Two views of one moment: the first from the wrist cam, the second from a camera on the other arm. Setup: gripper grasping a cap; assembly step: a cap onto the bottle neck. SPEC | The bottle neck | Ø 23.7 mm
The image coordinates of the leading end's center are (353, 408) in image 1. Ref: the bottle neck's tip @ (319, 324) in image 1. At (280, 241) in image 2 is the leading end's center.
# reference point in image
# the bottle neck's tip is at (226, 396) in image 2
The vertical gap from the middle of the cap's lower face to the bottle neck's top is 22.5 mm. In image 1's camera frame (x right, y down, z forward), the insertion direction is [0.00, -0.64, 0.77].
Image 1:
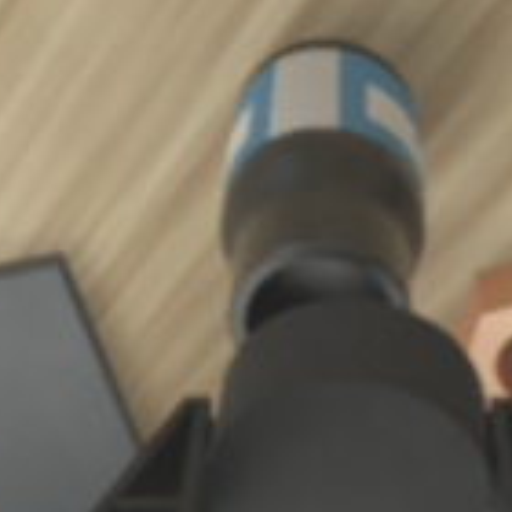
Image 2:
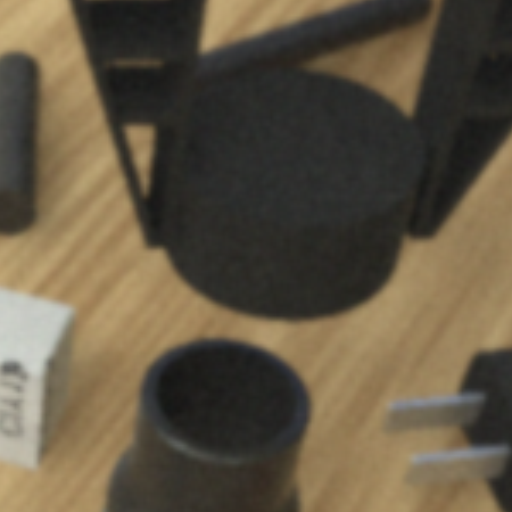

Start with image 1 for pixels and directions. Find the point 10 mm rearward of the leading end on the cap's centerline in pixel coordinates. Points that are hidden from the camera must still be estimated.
(349, 467)
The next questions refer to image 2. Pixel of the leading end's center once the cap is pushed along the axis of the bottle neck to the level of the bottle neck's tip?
(250, 371)
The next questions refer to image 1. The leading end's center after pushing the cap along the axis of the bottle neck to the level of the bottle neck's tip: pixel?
(353, 294)
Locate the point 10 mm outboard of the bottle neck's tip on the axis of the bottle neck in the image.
(318, 372)
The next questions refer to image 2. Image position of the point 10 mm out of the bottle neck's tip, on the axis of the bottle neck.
(238, 341)
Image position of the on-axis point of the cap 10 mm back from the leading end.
(291, 175)
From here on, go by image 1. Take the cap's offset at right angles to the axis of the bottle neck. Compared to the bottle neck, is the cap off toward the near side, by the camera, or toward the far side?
Toward the near side, 5 mm.
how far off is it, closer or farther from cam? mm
closer, 5 mm
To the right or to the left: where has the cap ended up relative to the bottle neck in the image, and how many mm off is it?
To the right, 4 mm
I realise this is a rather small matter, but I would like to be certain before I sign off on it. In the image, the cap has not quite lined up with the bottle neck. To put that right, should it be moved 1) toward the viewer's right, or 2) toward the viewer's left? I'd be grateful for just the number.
2
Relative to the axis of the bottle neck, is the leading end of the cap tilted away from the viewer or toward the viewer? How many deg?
0 degrees
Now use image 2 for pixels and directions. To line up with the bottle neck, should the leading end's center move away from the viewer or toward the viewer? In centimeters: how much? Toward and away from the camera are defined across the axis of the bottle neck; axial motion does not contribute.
Toward, 0.6 cm
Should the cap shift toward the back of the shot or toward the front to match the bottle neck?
Toward the front
